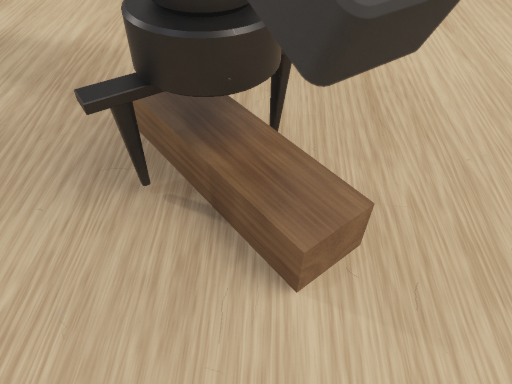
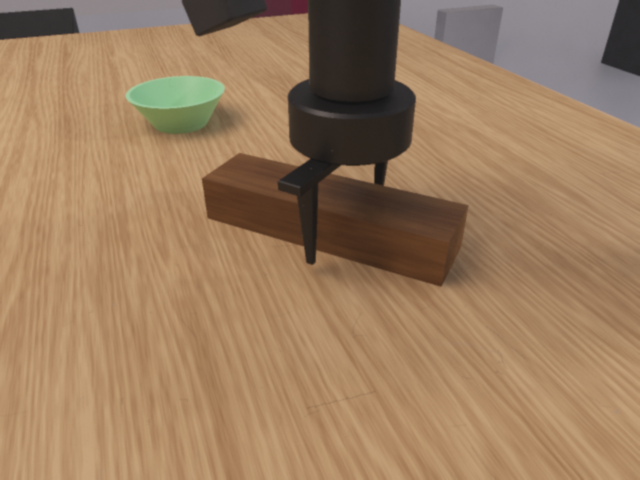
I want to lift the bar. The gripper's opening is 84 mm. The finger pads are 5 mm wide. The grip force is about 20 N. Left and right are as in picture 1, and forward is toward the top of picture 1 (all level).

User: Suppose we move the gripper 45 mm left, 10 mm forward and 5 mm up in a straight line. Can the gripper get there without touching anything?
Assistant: No.
